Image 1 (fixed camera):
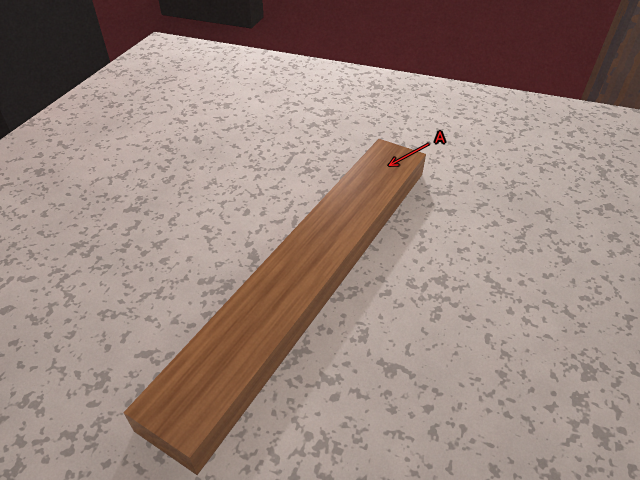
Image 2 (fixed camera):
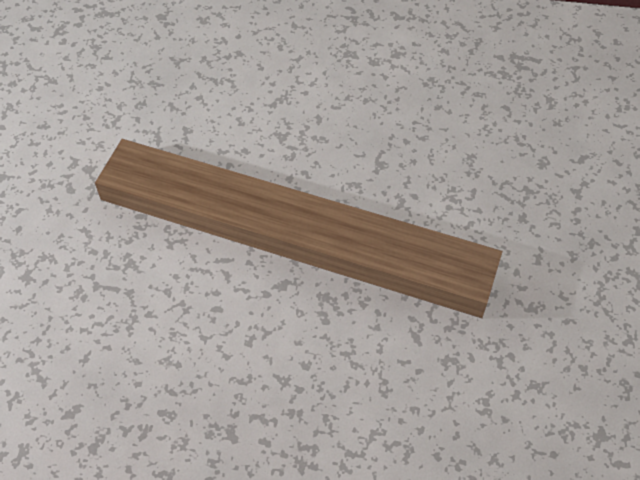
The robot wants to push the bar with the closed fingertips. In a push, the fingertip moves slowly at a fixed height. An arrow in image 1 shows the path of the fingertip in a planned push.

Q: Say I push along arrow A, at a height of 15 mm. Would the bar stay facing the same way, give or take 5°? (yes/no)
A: yes
